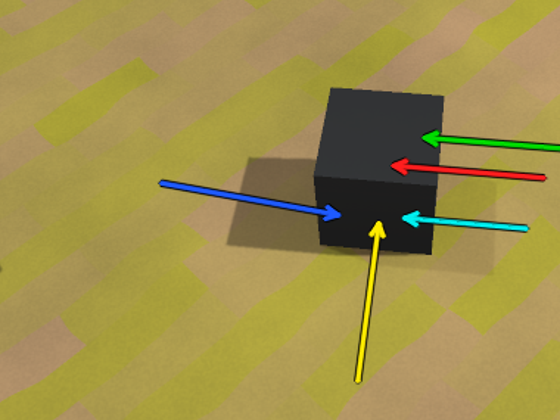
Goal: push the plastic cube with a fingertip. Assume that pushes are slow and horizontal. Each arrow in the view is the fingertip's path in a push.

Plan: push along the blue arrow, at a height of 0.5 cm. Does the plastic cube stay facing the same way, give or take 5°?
No.

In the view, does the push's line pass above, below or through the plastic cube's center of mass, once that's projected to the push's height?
Below it

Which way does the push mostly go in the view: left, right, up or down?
right

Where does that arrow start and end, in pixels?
From (161, 183) to (337, 214)
